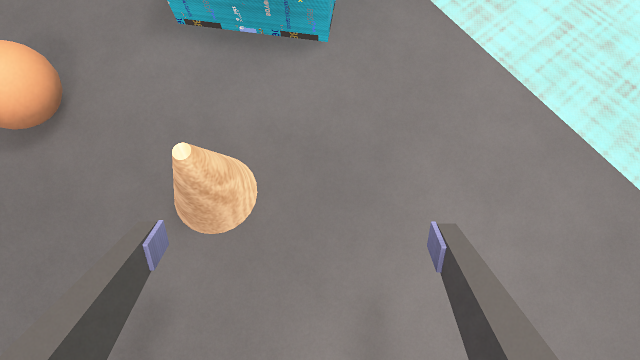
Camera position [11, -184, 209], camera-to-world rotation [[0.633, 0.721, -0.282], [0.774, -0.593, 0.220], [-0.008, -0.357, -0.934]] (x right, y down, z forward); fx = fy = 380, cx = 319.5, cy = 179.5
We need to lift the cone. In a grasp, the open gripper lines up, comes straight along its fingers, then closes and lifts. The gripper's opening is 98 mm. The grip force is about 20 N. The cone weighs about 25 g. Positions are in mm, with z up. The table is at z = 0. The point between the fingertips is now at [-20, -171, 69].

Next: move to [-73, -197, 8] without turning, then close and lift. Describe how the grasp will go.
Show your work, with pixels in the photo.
Open fingertips: [118, 213] and [296, 215]
Their height above the table: 8 mm
Way in: clear.
The fingers overlap it by 8 mm from their tips.
They meet a corner or a slope.
That's too steep for friction to hold.
Answer: It slips out of the fingers as they lift.

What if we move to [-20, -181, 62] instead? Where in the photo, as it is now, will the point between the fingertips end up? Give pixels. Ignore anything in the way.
[276, 254]
